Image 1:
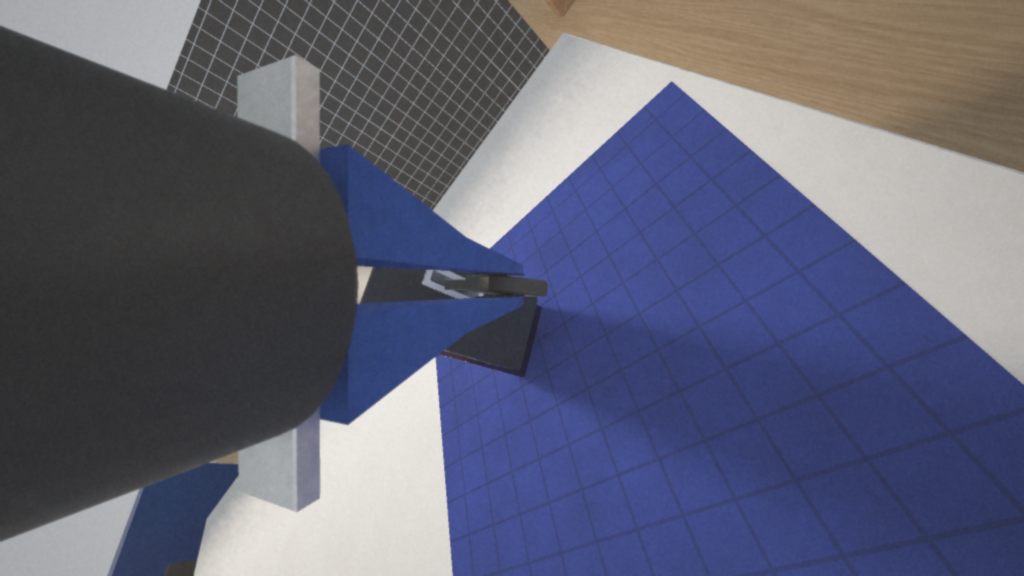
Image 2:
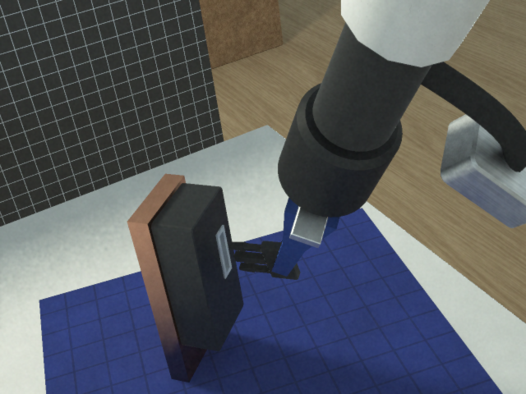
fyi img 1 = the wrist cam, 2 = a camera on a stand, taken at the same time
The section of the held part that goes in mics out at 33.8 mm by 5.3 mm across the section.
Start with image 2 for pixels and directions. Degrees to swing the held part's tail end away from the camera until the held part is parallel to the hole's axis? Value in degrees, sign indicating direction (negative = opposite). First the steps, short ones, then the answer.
If it were straight, the held part would be seen about 68° from end-on
It's seen about 67° from end-on
Its tail end leans 68 - 67 = 1° nearer to the camera, so its leading end points further from the camera
=> 1
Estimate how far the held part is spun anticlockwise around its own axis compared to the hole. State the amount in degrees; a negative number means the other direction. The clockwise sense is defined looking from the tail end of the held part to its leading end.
16
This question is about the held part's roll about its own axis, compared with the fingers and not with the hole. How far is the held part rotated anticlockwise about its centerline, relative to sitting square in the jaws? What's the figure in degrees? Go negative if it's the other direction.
-4
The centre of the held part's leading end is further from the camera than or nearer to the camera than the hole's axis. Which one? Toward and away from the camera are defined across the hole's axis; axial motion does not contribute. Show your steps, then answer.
Image 2: leading end at (235, 256), hole at (224, 252)
Image 1: leading end at (468, 287), hole at (456, 286)
Let g be the gap along the axis, d the offset away from image 2's camera, and s the offset downward in image 2
s ≈ 1.9 mm
In image 2 it looks 8.3 mm out along the axis: 0.92 g + 0.38 d = 8.3
In image 1 it looks 6.8 mm out along the axis: 0.55 g + 0.74 d + 0.39 s = 6.8
Solving: g = 8.1 mm, d = 2.1 mm
=> Further
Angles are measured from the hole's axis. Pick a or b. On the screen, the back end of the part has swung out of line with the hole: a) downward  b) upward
b
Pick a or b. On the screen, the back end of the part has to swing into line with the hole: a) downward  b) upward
a
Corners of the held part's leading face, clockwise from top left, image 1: (445, 280), (489, 284), (489, 293), (444, 289)
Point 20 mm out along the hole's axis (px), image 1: (476, 285)
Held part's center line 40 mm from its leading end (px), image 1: (513, 286)
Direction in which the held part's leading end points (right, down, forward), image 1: [-0.64, 0.01, 0.77]
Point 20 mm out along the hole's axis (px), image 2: (249, 255)
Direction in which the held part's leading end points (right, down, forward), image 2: [-0.93, -0.06, 0.36]
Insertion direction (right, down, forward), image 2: [-0.94, -0.10, 0.34]
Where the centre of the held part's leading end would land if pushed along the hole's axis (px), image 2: (225, 254)
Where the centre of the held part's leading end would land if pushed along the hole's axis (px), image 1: (460, 287)
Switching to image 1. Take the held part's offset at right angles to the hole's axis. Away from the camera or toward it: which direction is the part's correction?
Toward the camera.
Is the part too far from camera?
Yes
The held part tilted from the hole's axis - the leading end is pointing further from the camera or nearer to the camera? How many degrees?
Further, 2 degrees
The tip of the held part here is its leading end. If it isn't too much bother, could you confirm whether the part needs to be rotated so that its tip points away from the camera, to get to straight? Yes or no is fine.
No
